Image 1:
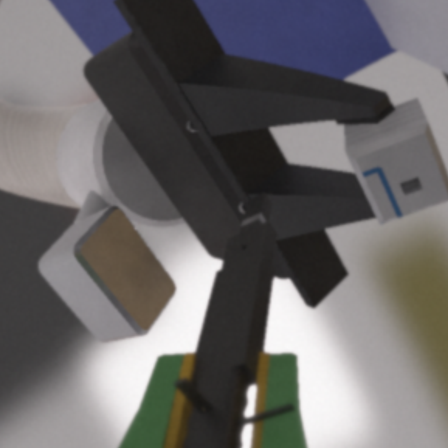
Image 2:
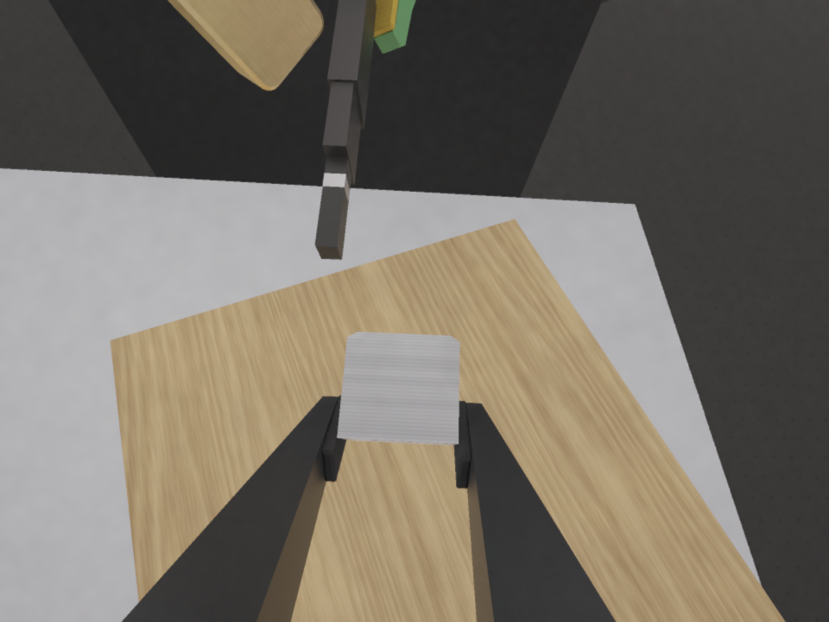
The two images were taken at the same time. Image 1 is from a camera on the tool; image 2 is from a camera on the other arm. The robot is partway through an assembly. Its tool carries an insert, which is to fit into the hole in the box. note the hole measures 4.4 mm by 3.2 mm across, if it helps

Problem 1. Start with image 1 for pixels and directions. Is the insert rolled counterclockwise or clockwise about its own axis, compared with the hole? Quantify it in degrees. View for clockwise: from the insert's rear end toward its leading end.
counterclockwise, 1°

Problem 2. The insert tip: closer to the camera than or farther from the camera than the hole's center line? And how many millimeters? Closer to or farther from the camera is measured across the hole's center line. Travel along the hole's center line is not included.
farther, 0.5 mm

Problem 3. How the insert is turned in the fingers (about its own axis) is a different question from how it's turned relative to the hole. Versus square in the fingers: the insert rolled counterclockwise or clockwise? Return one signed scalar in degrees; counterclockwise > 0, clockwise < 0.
26

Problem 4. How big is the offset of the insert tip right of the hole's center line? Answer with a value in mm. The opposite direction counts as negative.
-32.2

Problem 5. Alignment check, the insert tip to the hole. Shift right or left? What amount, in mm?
right, 32.2 mm
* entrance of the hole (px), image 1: [411, 186]
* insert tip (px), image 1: [260, 201]
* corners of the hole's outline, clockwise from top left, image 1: [399, 183], [418, 176], [423, 189], [404, 195]
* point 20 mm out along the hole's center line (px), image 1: [423, 234]
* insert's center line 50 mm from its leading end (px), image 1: [225, 370]
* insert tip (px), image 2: [328, 253]
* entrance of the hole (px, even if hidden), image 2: [417, 345]
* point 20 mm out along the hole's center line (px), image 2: [422, 254]
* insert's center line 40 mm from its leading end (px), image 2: [355, 36]
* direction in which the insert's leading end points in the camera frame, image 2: [-0.05, 0.95, -0.32]
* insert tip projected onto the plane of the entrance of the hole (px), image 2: [324, 288]
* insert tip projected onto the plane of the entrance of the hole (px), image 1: [262, 190]
